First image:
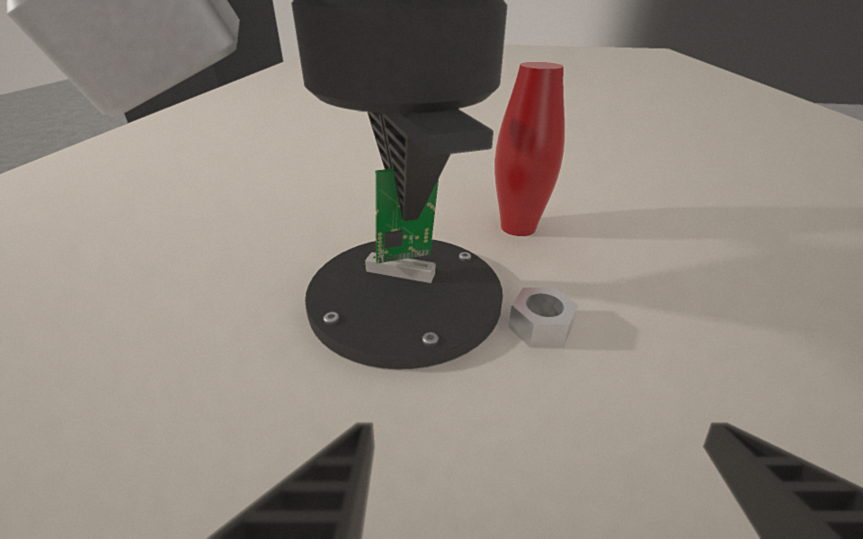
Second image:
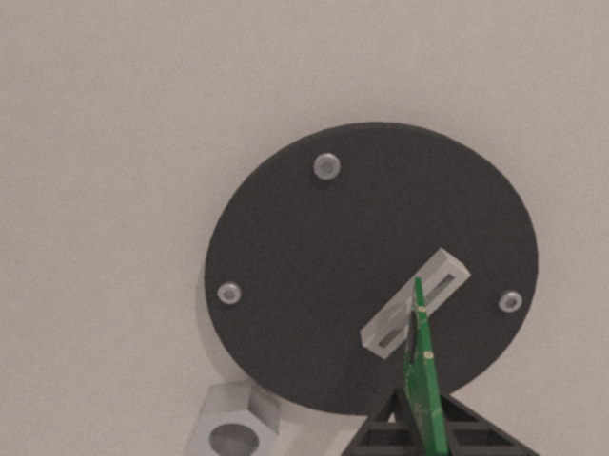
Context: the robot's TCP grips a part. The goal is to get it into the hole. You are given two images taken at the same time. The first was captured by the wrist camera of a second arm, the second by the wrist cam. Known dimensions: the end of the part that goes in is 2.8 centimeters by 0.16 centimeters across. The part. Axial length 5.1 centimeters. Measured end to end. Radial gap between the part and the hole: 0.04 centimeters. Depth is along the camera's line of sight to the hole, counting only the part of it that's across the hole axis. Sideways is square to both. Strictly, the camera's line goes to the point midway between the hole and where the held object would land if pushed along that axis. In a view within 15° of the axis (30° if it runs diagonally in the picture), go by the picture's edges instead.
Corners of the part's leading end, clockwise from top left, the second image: [414, 276], [420, 277], [409, 362], [403, 361]
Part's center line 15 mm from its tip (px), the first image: [404, 234]
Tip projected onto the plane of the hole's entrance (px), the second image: [410, 316]
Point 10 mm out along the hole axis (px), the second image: [424, 335]

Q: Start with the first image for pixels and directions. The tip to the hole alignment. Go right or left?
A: Left
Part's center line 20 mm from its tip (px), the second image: [416, 374]

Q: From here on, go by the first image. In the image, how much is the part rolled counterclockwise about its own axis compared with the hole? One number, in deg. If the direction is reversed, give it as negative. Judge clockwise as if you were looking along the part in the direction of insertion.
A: 36

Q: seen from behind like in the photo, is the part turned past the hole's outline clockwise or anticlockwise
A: anticlockwise
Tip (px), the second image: [411, 321]
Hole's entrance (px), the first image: [400, 261]
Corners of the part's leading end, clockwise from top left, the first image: [375, 261], [429, 252], [430, 254], [376, 264]
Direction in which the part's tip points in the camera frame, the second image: [0.17, -0.42, 0.89]
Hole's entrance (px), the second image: [415, 312]

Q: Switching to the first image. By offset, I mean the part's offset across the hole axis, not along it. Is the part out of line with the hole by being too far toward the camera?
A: Yes

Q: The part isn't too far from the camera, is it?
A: No, it isn't.
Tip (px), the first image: [403, 258]
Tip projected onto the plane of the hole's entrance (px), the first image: [403, 262]

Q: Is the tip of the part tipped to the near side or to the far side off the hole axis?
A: Far side

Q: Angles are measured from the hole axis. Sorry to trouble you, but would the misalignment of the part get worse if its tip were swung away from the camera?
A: Yes
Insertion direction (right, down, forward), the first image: [-0.01, 0.82, 0.57]

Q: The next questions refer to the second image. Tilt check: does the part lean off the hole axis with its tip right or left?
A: Right

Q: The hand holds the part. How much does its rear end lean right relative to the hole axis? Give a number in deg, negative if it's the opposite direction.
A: -9

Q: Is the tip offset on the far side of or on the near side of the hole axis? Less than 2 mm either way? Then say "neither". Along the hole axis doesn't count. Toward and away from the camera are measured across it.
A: neither

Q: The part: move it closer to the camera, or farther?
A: Closer
